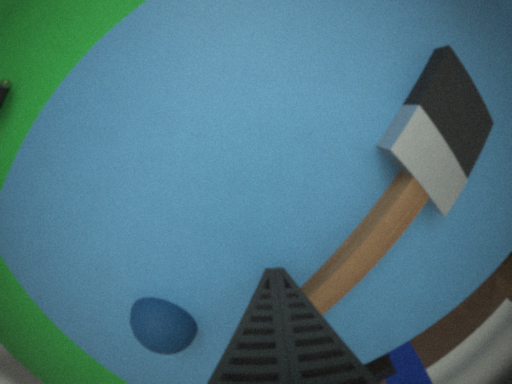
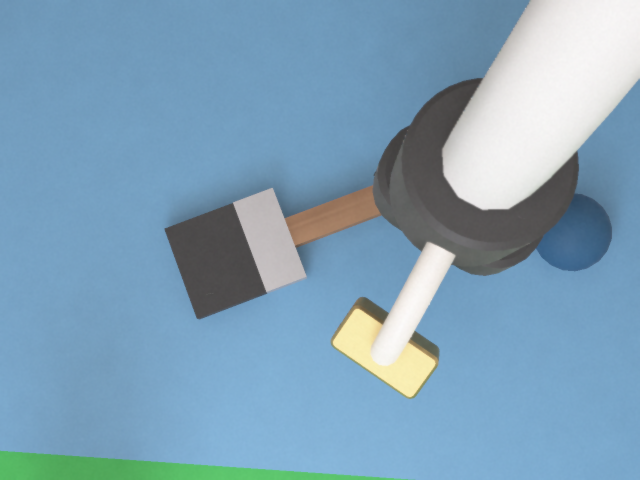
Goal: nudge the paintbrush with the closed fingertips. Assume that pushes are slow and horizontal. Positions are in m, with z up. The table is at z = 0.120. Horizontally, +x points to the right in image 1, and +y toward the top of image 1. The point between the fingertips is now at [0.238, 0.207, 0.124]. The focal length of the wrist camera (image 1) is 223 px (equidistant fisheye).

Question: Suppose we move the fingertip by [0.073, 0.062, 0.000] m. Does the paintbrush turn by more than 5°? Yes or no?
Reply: No
